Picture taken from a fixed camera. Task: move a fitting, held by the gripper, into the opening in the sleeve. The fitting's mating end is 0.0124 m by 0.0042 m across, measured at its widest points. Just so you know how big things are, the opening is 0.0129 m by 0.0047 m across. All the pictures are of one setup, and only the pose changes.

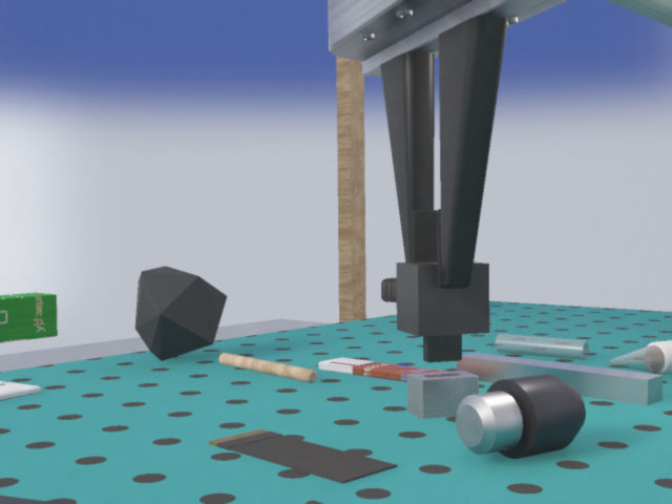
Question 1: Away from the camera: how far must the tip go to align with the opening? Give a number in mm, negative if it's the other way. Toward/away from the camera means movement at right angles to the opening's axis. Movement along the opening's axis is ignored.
0.0

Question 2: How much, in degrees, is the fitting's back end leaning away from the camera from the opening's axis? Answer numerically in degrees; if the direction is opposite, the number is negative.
0

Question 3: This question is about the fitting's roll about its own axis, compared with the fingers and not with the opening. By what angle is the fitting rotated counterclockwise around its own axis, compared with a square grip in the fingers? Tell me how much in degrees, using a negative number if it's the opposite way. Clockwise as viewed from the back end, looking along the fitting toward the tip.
0

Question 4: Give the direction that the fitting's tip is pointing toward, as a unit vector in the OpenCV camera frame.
[0.01, 1.00, 0.03]

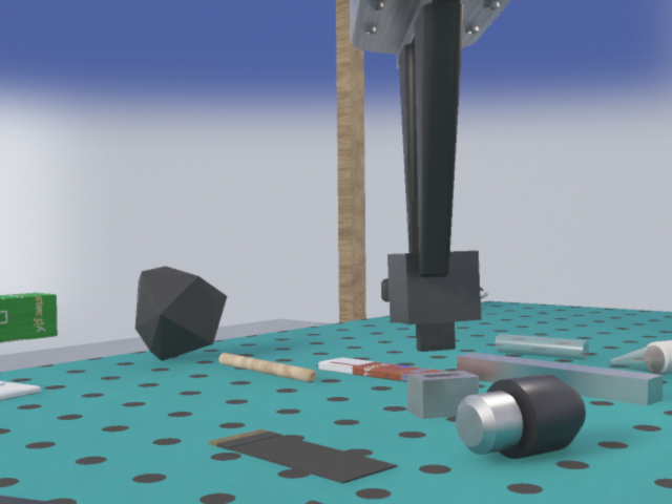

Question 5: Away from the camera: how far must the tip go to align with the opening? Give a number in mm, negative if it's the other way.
0.5

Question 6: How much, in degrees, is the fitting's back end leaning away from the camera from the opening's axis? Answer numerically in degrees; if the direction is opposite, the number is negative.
2

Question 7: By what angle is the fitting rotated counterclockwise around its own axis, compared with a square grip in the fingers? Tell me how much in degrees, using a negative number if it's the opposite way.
14

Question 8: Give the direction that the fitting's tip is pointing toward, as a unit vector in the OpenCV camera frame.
[0.04, 1.00, 0.00]

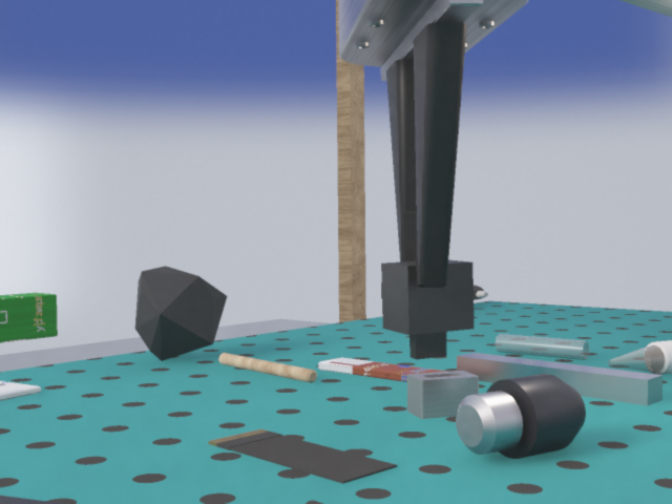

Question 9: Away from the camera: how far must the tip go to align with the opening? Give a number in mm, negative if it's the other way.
-8.8

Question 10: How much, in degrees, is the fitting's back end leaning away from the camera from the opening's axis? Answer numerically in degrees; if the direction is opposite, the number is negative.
-1

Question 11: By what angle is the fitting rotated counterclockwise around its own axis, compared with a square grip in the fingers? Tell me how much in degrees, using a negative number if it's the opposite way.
18

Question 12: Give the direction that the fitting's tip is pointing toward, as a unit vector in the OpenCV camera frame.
[0.03, 1.00, 0.05]

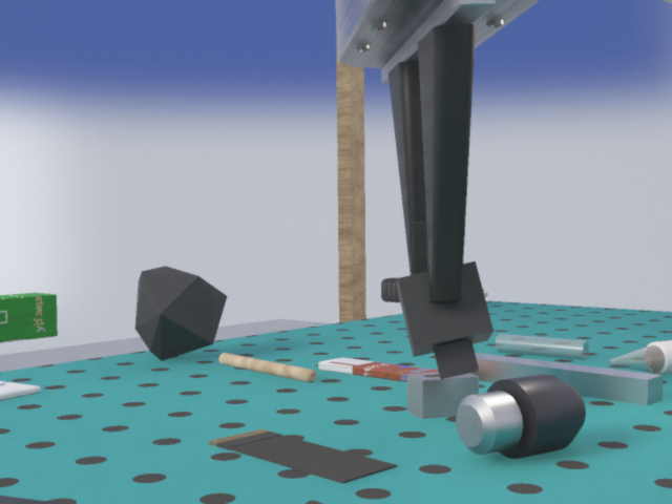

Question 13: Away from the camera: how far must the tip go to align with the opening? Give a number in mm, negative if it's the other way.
15.0

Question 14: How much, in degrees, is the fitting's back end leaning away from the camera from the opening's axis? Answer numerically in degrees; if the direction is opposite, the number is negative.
17

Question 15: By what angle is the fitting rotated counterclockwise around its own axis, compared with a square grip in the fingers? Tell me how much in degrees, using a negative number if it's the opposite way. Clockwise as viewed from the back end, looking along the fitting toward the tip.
-7

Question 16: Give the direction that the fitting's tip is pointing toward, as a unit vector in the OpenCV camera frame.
[0.20, 0.94, -0.27]

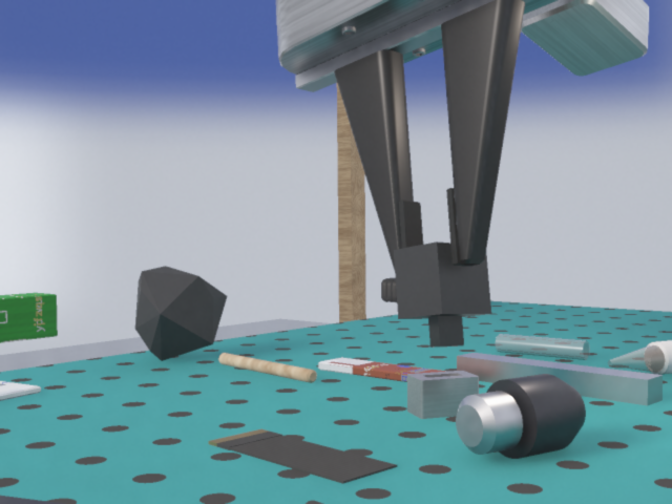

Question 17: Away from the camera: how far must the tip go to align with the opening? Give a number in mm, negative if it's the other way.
4.7

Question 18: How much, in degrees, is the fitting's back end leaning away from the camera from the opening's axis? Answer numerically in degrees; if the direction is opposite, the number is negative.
9

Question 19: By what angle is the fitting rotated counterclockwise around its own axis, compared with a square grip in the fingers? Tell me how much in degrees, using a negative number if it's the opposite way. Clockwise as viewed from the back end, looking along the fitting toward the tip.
0

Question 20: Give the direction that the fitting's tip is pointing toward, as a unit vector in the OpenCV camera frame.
[0.06, 0.99, -0.14]

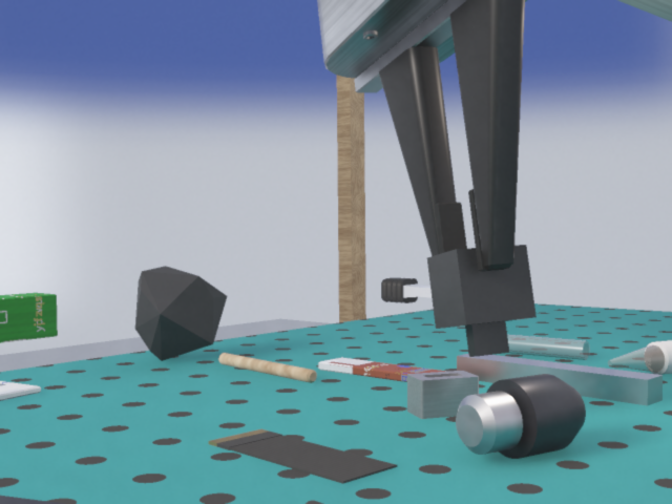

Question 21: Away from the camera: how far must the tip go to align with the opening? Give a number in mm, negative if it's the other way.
17.0

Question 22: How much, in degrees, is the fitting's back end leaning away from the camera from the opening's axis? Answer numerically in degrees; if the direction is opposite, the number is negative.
8

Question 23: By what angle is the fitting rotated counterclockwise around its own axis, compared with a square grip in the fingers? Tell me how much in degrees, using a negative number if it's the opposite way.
0

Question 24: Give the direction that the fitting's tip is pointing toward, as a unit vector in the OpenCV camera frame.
[0.11, 0.99, -0.11]

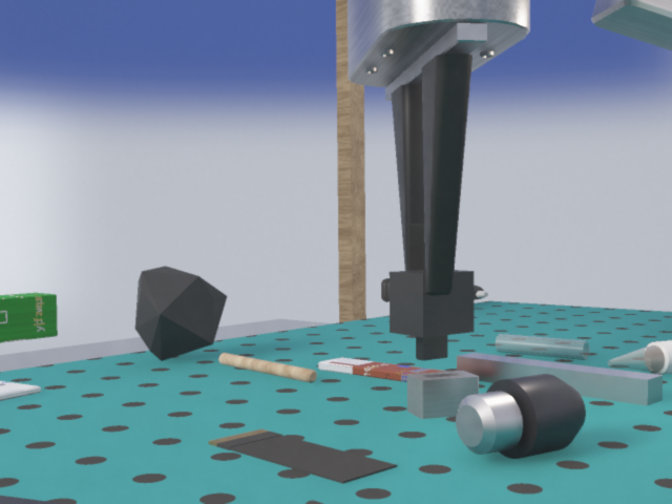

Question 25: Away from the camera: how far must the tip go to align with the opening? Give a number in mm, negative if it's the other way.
-34.6

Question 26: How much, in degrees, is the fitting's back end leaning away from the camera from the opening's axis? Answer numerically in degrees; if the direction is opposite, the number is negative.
0

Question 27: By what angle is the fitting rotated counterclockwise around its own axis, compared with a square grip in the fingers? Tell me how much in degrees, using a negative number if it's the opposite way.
29

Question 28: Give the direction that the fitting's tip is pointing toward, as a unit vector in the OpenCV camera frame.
[0.01, 1.00, 0.03]

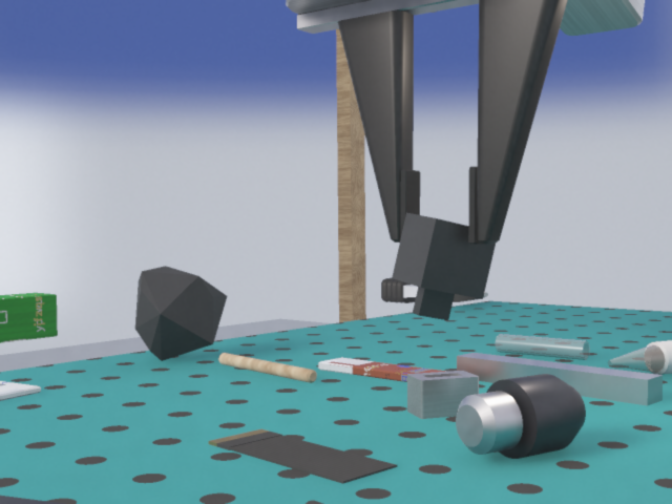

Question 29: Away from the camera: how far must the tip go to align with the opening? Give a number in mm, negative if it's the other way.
-4.2

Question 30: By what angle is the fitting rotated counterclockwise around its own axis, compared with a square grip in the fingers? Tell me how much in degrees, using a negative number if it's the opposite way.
-24

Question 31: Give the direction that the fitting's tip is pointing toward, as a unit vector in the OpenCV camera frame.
[-0.22, 0.98, 0.04]
